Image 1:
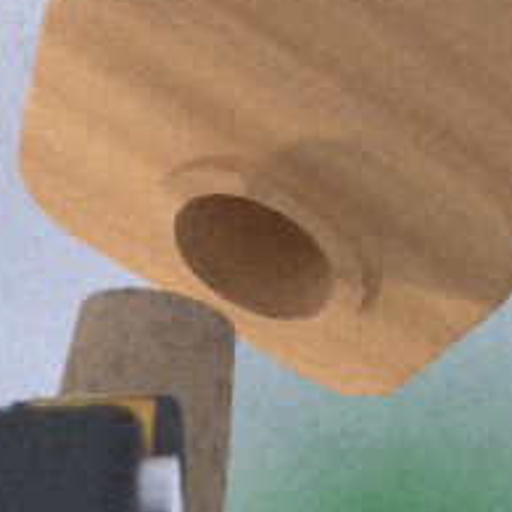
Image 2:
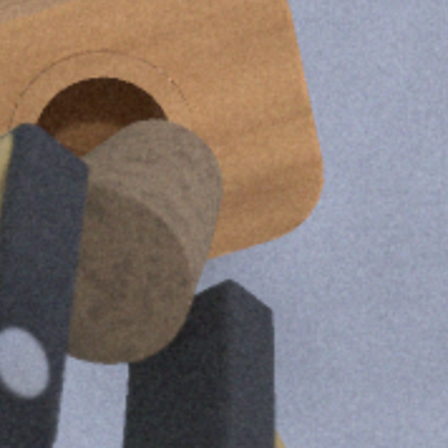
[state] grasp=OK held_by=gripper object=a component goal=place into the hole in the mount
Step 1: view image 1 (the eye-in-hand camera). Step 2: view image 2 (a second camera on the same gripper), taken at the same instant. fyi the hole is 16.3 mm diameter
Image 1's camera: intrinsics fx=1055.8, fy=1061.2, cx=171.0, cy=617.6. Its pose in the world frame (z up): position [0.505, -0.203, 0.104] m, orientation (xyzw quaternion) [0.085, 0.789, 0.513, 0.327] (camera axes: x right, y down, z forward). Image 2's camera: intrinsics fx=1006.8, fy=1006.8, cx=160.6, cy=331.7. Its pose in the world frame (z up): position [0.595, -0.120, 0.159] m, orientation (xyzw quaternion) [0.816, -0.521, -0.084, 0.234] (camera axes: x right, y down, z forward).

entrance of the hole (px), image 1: (253, 261)
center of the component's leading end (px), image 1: (158, 323)
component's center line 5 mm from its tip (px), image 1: (149, 377)
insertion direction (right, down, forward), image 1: [0.43, -0.87, 0.26]
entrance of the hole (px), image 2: (103, 147)
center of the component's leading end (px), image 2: (159, 183)
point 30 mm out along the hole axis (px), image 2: (121, 252)
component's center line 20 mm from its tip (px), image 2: (107, 260)
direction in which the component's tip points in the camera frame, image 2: [0.23, -0.47, 0.85]
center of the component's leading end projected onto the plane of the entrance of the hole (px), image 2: (148, 150)
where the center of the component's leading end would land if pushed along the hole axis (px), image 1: (212, 222)
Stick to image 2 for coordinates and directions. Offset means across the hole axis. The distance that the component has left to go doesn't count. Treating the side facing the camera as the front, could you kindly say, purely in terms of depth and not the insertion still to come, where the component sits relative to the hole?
Behind it
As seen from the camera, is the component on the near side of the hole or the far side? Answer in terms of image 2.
far
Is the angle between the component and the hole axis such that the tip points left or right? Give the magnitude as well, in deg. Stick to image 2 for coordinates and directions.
right, 19°
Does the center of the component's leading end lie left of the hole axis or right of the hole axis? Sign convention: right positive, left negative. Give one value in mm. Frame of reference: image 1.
-4.9
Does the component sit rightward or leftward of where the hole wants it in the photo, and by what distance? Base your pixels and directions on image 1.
Leftward, 4.9 mm
